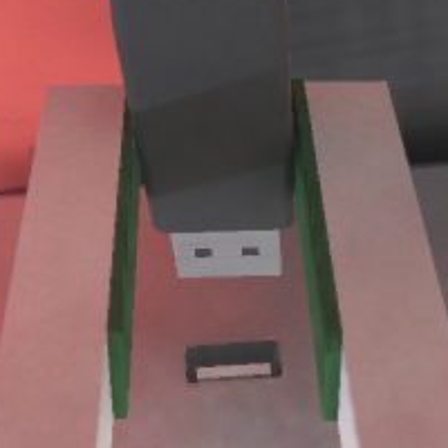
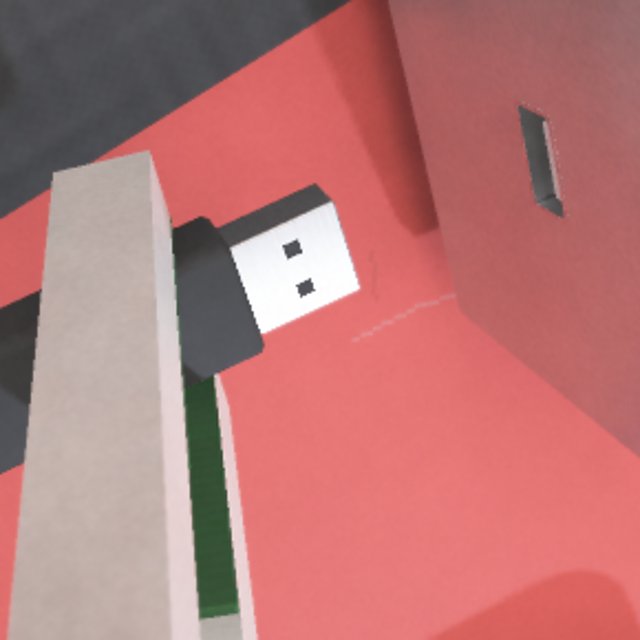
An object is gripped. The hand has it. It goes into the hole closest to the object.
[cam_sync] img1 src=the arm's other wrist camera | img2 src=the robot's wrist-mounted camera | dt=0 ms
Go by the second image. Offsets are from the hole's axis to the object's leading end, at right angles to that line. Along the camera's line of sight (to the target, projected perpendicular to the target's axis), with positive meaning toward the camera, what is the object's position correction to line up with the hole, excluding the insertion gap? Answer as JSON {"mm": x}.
{"mm": 2.5}
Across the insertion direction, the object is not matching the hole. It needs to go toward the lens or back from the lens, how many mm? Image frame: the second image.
Toward the lens, 2.5 mm.
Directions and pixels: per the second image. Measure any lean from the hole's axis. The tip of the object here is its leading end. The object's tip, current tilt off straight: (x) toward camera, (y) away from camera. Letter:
x
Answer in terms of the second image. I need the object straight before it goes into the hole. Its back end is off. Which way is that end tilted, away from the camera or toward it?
Away from the camera.
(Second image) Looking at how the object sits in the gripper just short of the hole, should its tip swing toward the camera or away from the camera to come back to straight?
Its tip should swing 4° away from the camera.
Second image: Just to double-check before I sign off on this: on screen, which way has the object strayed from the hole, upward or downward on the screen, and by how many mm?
Upward, 1.6 mm
